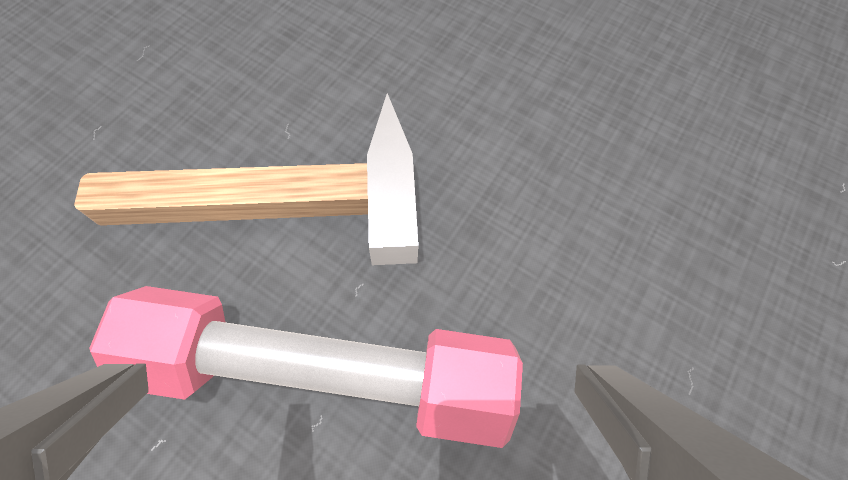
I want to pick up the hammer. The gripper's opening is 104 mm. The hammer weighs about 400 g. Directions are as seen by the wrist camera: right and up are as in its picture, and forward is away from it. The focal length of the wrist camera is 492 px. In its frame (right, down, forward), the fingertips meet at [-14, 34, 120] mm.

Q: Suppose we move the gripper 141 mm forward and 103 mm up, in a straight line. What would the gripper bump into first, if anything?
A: Nothing
